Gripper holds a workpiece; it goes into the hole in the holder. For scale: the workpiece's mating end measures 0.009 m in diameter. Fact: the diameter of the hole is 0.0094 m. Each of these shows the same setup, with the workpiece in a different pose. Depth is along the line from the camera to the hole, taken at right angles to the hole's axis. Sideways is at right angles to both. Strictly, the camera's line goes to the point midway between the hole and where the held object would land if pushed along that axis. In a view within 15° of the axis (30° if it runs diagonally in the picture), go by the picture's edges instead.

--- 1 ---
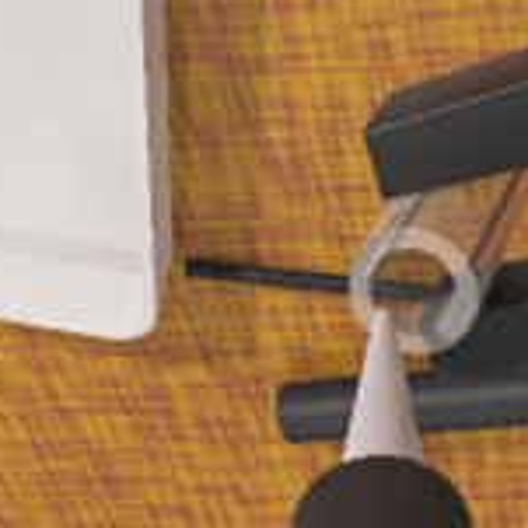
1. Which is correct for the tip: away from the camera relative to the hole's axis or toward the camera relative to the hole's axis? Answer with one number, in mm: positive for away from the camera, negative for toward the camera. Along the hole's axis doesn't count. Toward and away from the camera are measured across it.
1
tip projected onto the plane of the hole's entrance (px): [398, 291]

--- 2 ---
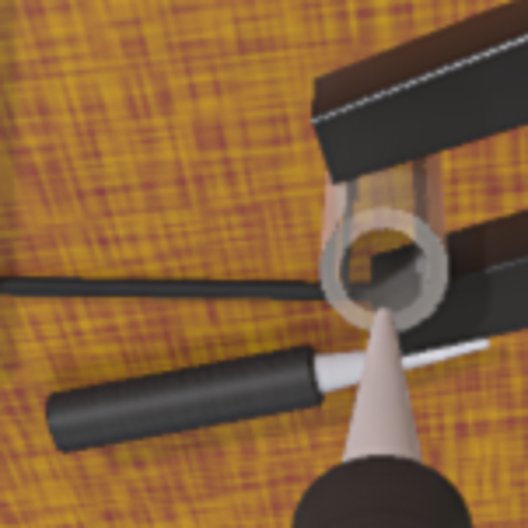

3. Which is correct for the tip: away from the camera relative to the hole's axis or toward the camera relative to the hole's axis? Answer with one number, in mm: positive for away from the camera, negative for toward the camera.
0

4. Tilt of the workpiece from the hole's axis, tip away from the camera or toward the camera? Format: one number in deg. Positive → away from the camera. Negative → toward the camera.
0
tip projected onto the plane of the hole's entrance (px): [384, 271]
